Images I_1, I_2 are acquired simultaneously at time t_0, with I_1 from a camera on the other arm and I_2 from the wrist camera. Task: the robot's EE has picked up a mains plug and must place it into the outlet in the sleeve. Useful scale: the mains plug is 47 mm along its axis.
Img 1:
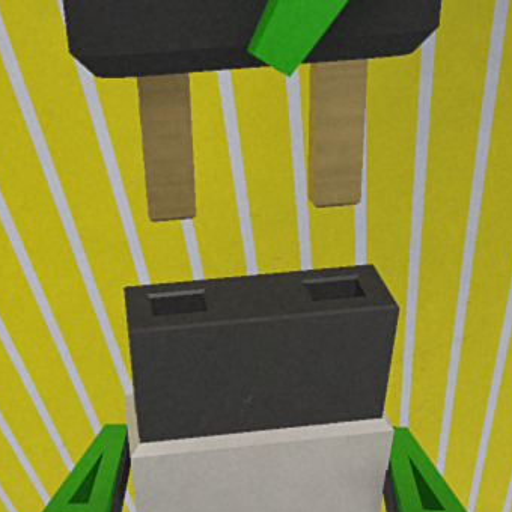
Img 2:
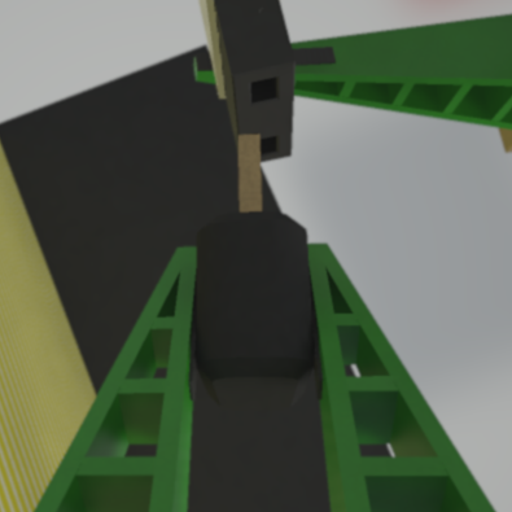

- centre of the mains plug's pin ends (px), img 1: (253, 210)
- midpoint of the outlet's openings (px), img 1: (257, 295)
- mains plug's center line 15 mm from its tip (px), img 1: (251, 90)
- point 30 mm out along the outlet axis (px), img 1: (263, 63)
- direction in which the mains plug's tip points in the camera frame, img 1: [0.06, 0.85, 0.52]
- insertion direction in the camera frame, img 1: [0.04, 0.75, 0.66]
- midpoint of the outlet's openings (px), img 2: (265, 121)
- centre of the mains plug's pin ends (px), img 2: (249, 167)
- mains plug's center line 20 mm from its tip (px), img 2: (252, 258)
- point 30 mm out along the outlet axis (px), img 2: (296, 251)
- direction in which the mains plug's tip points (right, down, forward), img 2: [0.01, -0.95, 0.31]
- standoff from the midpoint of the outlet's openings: 9.9 mm
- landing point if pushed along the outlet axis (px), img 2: (240, 126)
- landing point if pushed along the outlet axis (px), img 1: (251, 276)

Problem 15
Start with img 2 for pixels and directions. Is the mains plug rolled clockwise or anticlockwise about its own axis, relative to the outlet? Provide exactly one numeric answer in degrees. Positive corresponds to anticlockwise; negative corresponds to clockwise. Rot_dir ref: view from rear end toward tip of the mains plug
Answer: -1

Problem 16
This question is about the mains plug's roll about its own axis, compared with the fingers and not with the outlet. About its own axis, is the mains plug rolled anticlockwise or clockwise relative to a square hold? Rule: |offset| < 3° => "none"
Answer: none

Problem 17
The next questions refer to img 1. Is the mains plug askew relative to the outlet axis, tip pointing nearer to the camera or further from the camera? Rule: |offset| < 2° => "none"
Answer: nearer

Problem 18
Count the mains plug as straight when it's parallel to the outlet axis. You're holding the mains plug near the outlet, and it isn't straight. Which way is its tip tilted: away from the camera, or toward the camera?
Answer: toward

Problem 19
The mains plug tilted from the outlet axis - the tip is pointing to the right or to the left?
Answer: right

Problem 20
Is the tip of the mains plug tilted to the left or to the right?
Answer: The tip is tilted to the right.
